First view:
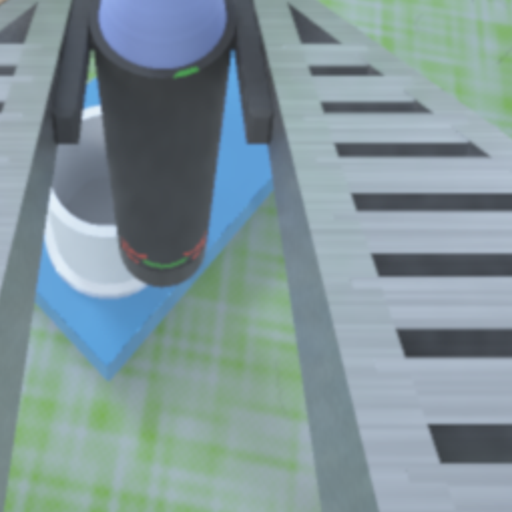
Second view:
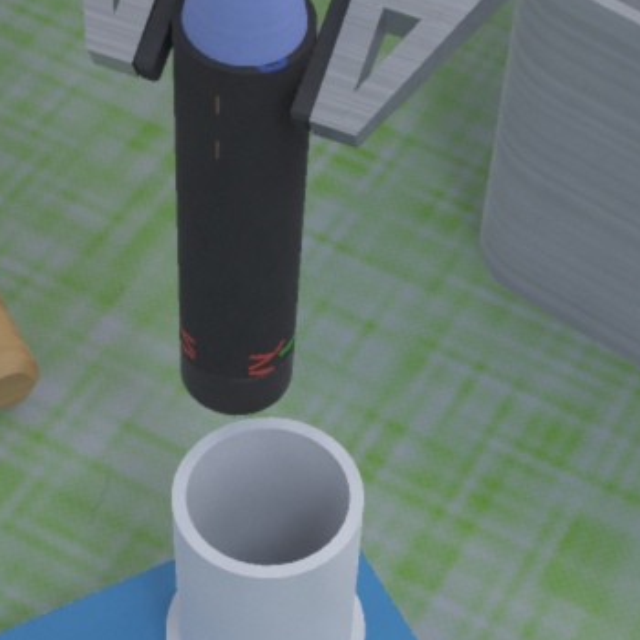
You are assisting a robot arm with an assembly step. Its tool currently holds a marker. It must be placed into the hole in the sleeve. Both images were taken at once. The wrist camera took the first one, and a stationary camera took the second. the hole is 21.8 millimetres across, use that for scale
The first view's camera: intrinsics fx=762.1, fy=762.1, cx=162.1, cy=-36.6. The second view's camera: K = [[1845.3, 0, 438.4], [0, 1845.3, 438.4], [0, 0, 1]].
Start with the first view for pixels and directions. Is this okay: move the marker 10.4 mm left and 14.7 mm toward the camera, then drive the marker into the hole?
No. That move goes the wrong way. Tilt the marker's tail end 3° right and 4° toward the camera, pivoting on its lower end. Move the marker 10.4 mm left and 14.7 mm away from the camera. Then push it straight in.
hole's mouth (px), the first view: (107, 167)
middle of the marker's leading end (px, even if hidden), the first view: (162, 243)
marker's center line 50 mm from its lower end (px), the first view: (162, 101)
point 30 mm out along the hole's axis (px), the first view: (104, 98)
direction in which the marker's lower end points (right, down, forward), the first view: [0.00, 0.63, 0.78]
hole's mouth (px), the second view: (268, 495)
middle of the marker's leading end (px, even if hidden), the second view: (236, 371)
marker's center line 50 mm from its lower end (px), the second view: (242, 133)
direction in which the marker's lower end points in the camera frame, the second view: [-0.11, 0.51, 0.86]
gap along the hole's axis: 4.0 mm
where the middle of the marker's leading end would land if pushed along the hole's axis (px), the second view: (236, 389)
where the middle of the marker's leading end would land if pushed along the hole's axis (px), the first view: (161, 249)
